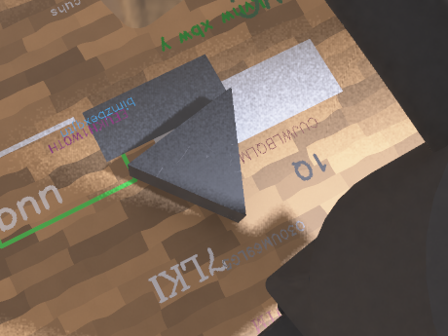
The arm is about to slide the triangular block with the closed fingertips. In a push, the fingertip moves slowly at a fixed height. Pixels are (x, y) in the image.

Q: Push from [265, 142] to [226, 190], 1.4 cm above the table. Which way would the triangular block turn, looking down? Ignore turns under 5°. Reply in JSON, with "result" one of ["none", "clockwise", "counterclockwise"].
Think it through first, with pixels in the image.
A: In the image, it goes mostly down.
The center of mass is at [199, 160].
The push's line passes right of the center of mass.
Pushing down, right of the center of mass, turns it clockwise.
Answer: {"result": "clockwise"}
